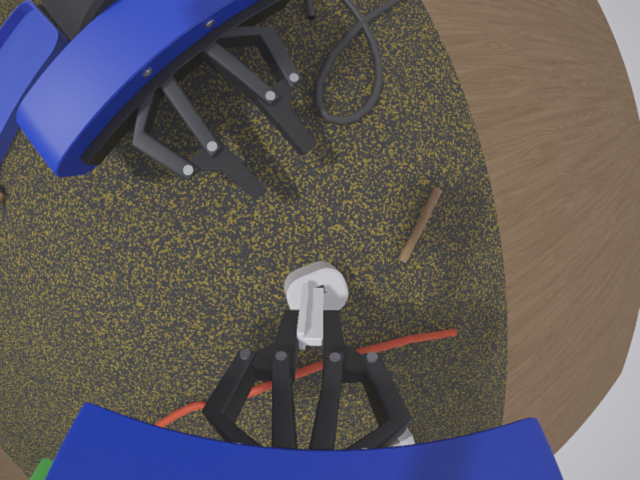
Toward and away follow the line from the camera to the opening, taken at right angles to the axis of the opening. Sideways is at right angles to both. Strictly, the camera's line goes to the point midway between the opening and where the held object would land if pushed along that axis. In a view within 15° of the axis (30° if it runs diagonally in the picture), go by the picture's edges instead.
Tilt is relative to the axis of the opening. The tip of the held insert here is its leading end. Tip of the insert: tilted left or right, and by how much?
Right by 19°
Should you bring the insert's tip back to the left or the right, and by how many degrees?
The left, 19°
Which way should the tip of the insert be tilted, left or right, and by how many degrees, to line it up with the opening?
Left, 19 degrees
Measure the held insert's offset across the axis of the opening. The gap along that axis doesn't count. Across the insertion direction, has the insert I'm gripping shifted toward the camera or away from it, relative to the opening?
It has shifted toward the camera.
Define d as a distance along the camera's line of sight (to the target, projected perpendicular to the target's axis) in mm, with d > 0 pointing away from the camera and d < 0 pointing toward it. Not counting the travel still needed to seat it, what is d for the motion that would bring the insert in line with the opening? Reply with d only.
4.0
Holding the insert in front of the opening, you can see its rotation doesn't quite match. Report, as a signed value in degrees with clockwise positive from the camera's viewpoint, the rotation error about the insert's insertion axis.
+18 degrees
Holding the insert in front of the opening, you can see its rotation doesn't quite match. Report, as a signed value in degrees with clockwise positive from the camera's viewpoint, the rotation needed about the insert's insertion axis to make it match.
-18 degrees
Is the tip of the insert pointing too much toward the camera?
Yes
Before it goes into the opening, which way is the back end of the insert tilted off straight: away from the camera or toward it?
The back end is tilted 11° away from the camera.
